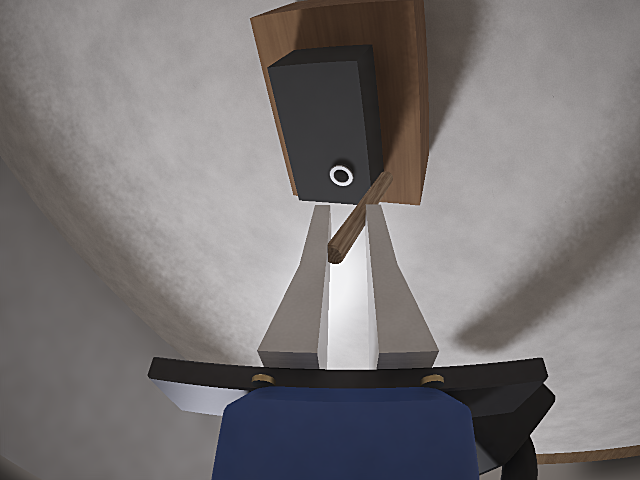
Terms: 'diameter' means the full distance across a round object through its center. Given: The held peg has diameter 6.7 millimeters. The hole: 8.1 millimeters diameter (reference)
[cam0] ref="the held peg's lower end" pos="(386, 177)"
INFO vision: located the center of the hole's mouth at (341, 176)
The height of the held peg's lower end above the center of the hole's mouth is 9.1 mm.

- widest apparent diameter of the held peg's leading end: 11 px
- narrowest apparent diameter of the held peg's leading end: 10 px
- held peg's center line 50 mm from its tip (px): (357, 220)
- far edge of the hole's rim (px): (339, 181)
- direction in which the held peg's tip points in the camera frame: [0.37, -0.46, 0.81]
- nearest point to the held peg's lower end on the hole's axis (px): (336, 185)
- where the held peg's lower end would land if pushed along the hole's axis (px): (389, 167)
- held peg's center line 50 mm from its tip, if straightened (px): (361, 250)
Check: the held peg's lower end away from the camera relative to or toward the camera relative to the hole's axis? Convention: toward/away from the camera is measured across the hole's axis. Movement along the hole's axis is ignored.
toward
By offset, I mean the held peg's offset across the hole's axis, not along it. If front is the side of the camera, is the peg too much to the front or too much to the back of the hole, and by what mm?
Too much to the front, 17 mm.
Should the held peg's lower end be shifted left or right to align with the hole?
left
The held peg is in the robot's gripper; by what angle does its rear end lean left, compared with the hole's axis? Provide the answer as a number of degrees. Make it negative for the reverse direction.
7
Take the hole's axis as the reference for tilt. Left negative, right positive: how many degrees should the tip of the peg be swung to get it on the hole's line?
-7°
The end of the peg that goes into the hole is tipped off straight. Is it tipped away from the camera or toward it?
away
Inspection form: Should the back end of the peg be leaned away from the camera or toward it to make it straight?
The back end should be leaned 14° away from the camera.
